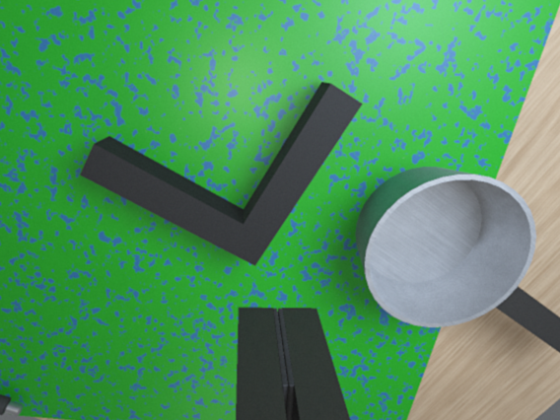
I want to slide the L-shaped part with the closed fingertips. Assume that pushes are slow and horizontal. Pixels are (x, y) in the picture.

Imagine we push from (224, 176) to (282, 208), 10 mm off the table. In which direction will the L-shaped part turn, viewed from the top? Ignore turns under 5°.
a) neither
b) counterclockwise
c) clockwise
a
